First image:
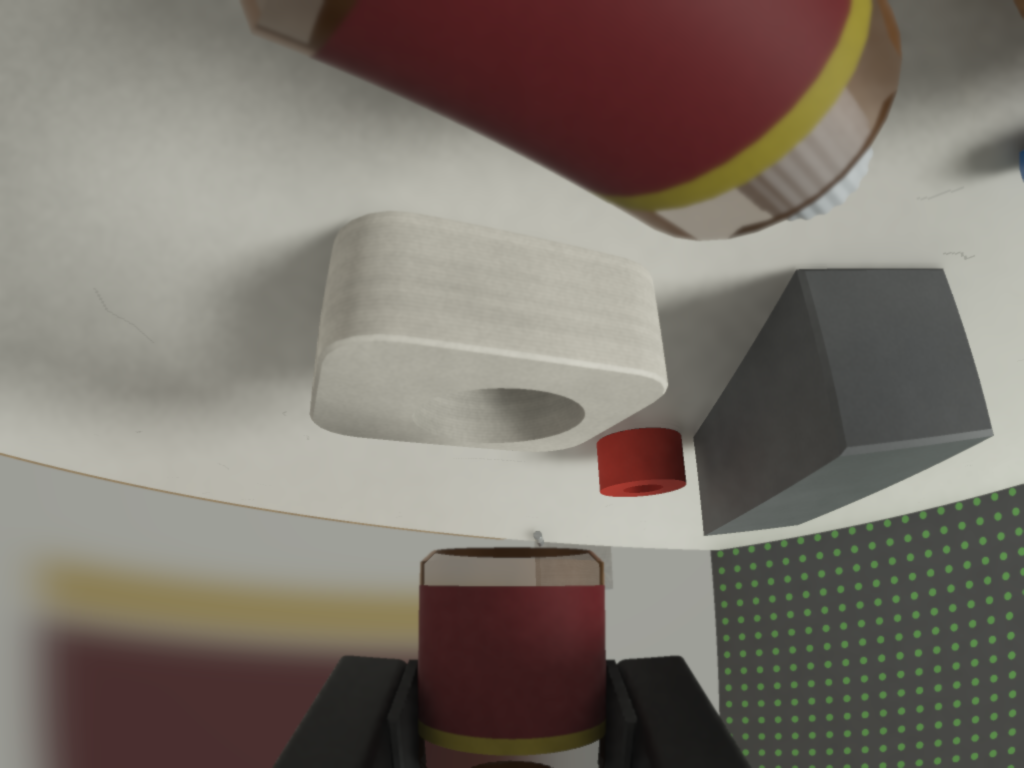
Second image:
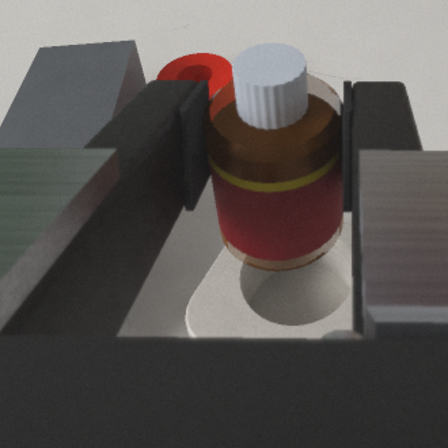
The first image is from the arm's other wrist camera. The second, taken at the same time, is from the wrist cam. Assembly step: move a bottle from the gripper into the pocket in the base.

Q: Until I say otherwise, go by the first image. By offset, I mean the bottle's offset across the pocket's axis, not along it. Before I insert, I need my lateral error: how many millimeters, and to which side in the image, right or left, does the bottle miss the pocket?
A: 1.8 mm, right
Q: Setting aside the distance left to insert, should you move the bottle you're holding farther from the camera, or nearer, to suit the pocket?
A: Farther
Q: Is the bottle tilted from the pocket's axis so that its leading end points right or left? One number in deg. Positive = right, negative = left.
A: 1.5
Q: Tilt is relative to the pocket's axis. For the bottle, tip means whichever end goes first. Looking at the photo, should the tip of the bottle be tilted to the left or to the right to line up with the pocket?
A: To the left.
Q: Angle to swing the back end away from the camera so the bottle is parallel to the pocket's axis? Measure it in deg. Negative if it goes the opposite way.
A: -1.0
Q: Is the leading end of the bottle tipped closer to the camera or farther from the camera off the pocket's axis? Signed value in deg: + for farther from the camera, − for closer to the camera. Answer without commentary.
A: -1.0
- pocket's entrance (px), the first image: [498, 419]
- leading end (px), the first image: [511, 553]
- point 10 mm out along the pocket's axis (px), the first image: [499, 469]
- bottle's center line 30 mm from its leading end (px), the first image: [511, 717]
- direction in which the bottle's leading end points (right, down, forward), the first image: [0.00, -0.94, 0.35]
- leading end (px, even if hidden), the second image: [282, 223]
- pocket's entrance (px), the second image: [297, 271]
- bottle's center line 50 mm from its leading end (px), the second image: [270, 73]
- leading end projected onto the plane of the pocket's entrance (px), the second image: [290, 282]
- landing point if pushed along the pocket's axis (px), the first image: [508, 413]
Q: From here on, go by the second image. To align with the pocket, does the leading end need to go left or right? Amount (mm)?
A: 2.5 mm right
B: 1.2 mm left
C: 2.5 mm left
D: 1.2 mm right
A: A
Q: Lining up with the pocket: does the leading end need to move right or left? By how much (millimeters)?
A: right, 2.5 mm
